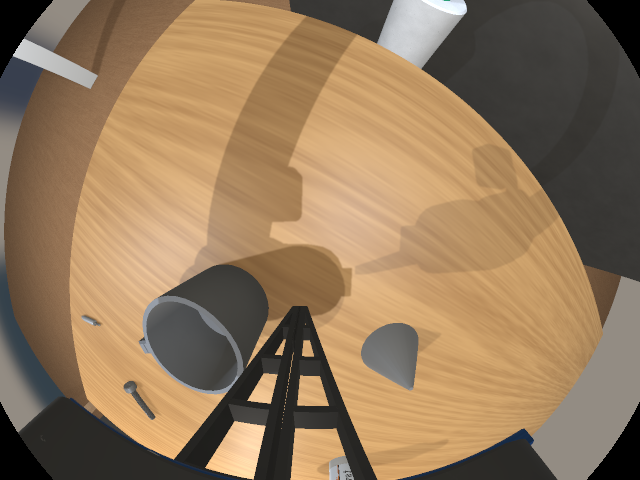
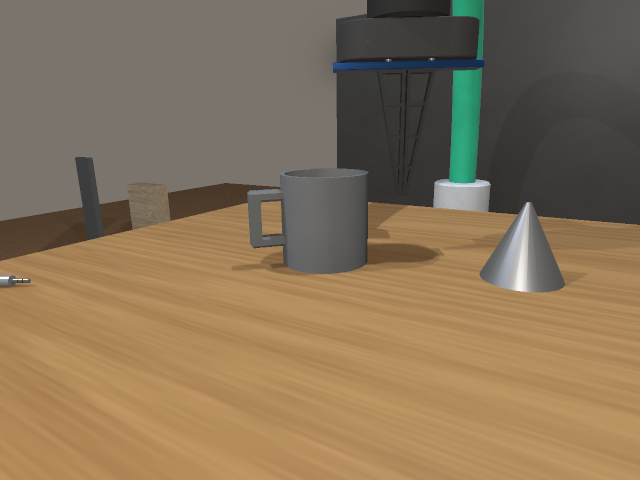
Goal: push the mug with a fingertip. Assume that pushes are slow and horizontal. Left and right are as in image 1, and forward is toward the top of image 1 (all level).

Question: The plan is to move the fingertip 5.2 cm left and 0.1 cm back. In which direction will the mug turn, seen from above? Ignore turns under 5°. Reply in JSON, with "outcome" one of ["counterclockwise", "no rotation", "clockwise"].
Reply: {"outcome": "counterclockwise"}

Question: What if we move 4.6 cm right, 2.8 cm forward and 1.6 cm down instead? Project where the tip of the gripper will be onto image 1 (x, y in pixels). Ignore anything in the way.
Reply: (371, 260)

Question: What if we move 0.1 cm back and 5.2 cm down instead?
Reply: (304, 284)
